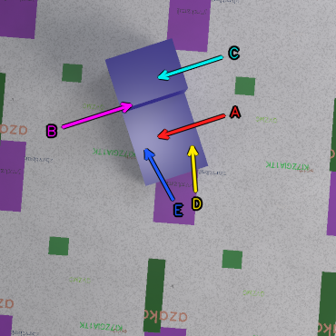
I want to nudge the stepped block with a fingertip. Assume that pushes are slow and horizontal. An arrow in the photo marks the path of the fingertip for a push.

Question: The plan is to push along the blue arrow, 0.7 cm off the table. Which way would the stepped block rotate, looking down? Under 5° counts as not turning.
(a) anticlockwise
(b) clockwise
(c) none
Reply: b
